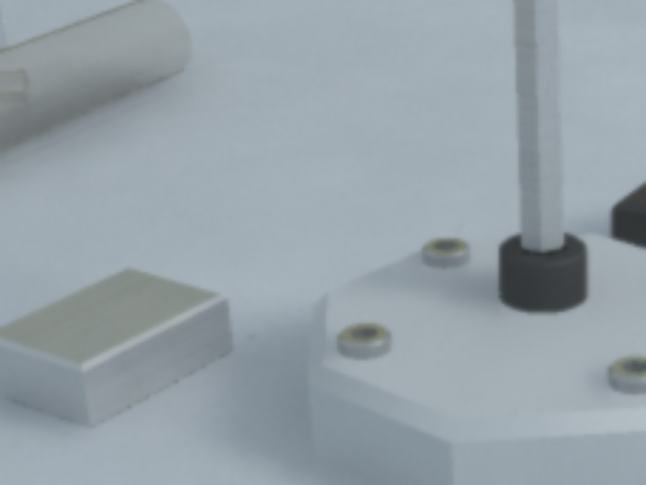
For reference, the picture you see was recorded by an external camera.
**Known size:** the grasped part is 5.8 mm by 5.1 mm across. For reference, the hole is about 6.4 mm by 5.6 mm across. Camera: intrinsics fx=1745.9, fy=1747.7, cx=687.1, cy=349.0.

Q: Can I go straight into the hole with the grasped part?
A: No. Turn the grasped part 15° counterclockwise, as seen from its top. Then slide it straight in.
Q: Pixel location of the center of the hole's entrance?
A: (542, 246)
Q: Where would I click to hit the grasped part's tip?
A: (542, 244)
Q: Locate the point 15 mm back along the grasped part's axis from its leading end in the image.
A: (539, 128)
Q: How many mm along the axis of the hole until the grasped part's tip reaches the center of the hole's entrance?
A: 0.2 mm
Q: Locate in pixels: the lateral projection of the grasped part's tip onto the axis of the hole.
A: (542, 244)
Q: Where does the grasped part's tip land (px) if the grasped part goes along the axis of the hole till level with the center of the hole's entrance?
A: (542, 246)
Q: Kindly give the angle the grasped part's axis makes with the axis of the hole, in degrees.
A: 0
